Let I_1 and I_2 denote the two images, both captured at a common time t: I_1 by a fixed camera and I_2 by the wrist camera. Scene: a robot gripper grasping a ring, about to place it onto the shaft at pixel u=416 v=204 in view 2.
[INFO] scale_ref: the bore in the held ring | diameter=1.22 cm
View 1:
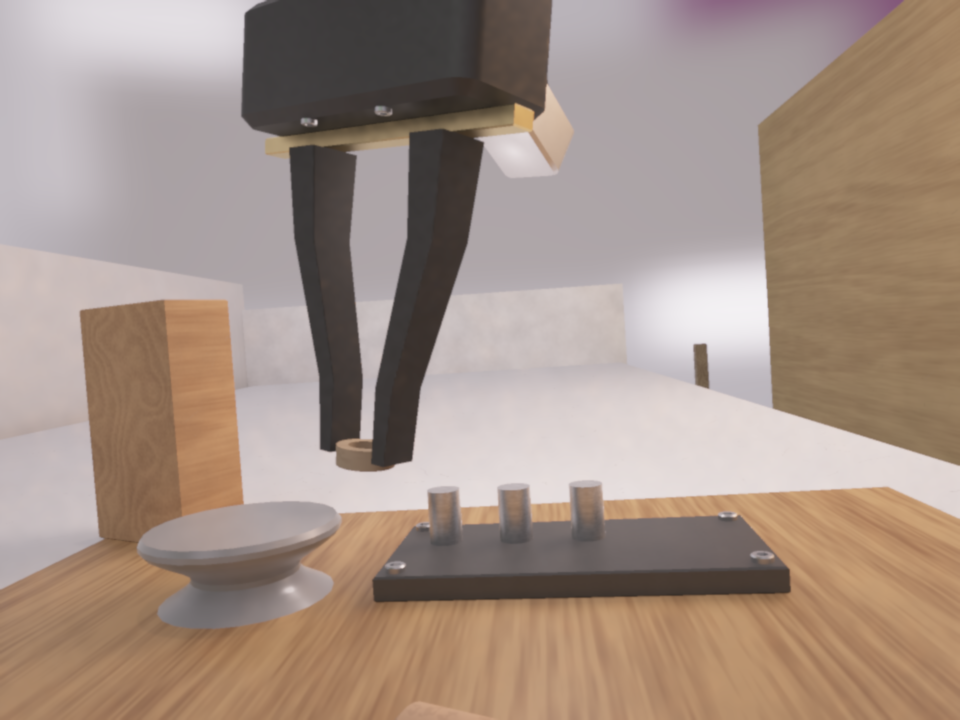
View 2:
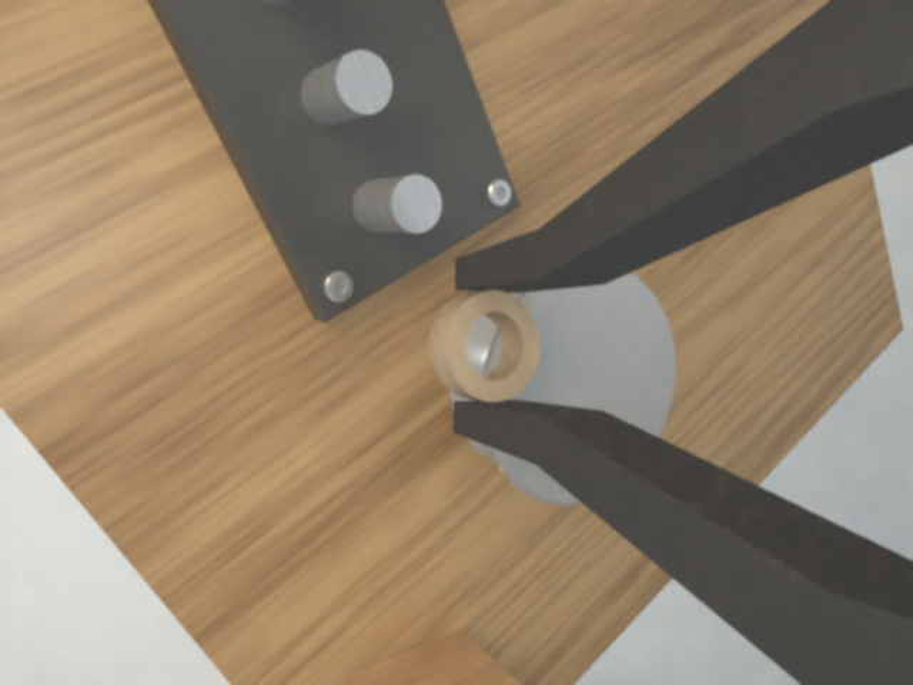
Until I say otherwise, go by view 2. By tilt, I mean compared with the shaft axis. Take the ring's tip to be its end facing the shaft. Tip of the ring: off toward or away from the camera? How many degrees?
Away, 3°

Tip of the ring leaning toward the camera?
No

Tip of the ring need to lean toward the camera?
Yes

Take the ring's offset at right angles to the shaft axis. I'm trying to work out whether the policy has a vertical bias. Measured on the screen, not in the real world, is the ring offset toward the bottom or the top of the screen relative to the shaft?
Bottom

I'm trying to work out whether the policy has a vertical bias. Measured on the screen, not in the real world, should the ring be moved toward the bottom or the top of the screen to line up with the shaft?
Top

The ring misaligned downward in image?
Yes

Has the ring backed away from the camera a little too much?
Yes

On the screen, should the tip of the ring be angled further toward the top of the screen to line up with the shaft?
Yes

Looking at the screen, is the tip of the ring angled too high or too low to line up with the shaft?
Too low
